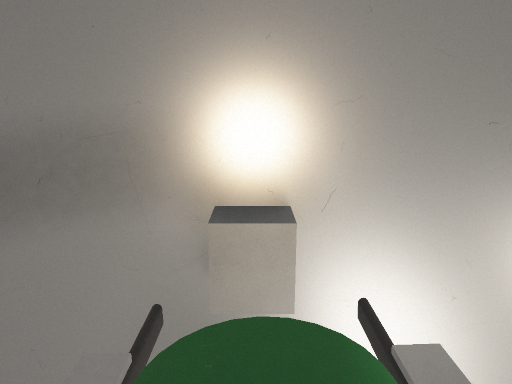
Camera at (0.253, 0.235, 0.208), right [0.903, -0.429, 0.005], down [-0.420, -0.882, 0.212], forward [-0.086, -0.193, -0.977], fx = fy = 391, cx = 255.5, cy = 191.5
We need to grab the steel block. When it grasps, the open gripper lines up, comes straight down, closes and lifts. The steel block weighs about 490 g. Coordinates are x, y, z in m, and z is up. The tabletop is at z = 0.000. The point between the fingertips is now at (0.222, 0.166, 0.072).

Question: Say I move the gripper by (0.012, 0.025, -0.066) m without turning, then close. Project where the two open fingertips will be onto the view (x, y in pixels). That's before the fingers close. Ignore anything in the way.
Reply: (189, 203) and (328, 199)

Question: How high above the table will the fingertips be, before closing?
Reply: 0.006 m

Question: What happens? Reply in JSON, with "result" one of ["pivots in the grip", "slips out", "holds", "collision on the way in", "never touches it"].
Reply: {"result": "slips out"}

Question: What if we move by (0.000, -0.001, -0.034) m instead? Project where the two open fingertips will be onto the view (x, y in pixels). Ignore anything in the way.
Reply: (180, 278) and (338, 273)

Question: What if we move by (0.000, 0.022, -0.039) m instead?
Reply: (160, 233) and (318, 228)

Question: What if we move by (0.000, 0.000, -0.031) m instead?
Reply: (178, 279) and (339, 274)

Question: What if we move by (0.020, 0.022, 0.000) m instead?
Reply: (183, 242) and (385, 236)

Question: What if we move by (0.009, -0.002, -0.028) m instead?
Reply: (196, 277) and (360, 272)

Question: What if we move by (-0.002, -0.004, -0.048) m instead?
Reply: (185, 274) and (331, 269)

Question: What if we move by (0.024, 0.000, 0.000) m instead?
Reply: (220, 289) and (417, 283)

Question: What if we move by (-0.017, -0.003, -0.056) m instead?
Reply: (160, 277) and (301, 272)
